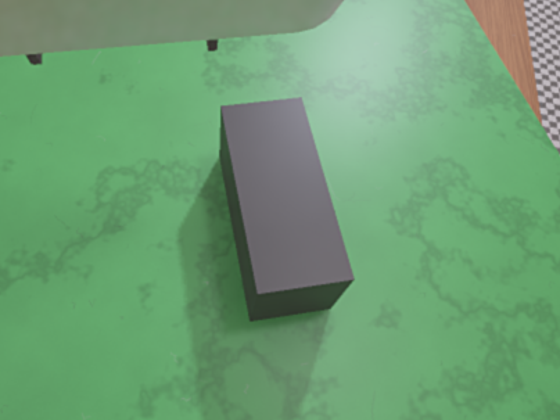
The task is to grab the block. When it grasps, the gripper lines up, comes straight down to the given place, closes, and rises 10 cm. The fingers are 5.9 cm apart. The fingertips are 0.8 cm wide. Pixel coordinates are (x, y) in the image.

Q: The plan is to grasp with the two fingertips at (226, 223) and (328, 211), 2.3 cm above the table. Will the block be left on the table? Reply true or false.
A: false
